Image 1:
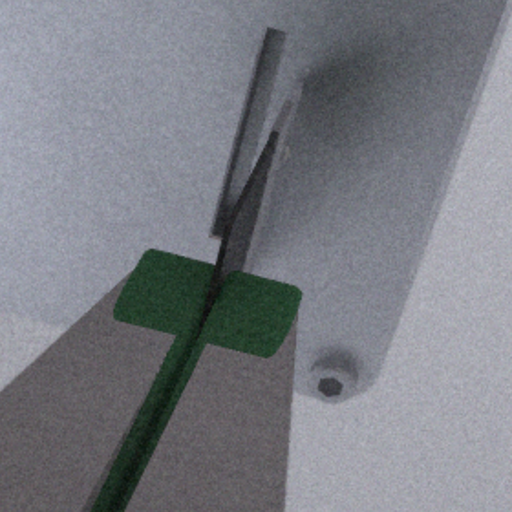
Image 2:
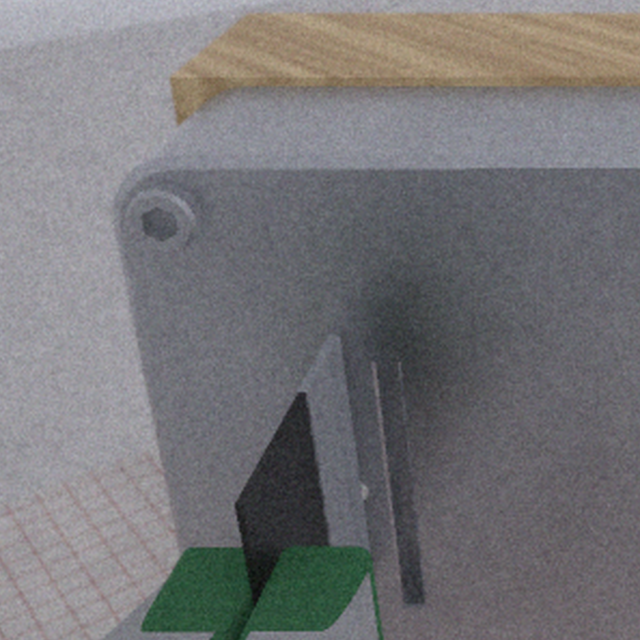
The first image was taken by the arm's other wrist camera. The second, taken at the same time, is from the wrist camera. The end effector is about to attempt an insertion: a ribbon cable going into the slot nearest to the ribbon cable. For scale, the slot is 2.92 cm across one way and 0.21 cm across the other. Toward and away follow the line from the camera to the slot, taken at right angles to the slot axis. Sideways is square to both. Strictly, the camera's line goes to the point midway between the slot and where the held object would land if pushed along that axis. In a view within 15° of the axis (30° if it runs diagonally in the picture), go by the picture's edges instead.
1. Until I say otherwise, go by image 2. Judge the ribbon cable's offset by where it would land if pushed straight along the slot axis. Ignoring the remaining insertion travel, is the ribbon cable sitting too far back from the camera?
No.
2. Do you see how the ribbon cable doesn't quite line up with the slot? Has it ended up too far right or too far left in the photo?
It's ended up too far left.
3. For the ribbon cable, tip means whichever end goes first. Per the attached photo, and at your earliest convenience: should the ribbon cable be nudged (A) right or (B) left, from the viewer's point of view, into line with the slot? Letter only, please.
A
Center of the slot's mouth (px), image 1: [246, 139]
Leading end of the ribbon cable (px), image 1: [271, 183]
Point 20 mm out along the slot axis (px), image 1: [182, 251]
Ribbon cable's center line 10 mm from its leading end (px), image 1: [246, 237]
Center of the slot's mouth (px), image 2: [400, 491]
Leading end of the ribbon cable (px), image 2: [352, 460]
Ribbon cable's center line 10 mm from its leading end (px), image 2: [322, 525]
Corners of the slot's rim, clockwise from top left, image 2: [375, 364], [397, 364], [423, 606], [403, 606]
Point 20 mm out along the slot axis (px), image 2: [351, 634]
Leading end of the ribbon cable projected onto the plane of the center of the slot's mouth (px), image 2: [354, 456]
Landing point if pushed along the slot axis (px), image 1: [273, 180]
